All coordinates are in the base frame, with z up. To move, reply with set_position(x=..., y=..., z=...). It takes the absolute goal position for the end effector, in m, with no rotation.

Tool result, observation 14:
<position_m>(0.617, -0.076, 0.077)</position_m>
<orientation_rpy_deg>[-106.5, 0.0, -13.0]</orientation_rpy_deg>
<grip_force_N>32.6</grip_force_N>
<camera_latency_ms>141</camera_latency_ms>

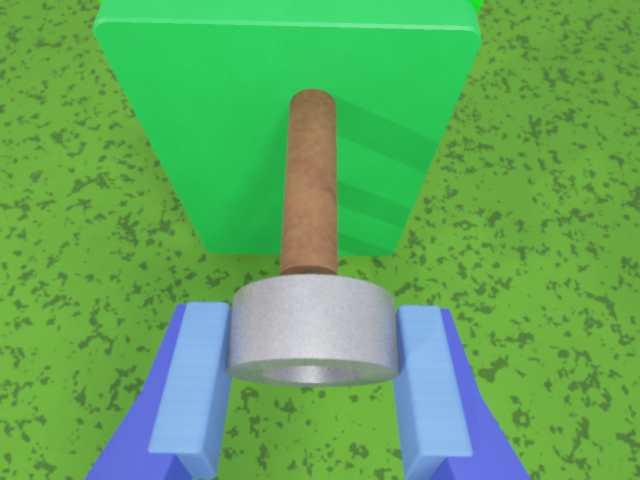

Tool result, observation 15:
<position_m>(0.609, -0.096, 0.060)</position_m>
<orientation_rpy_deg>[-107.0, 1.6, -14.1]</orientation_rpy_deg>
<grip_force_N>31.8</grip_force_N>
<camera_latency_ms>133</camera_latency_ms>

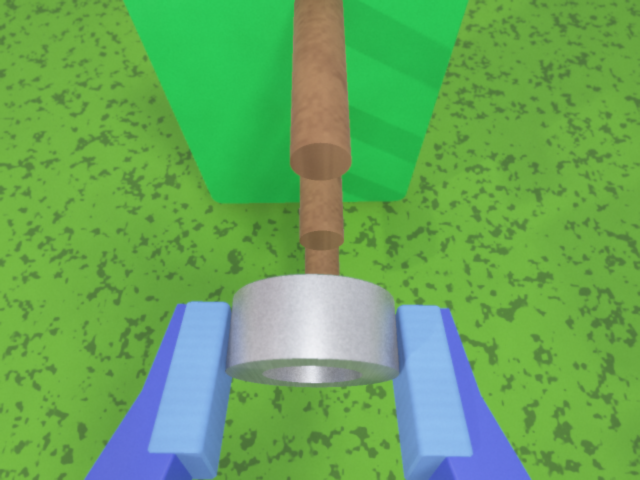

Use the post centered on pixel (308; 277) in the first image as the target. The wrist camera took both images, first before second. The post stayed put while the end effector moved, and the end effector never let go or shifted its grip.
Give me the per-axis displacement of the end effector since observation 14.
(-0.008, -0.020, -0.017)
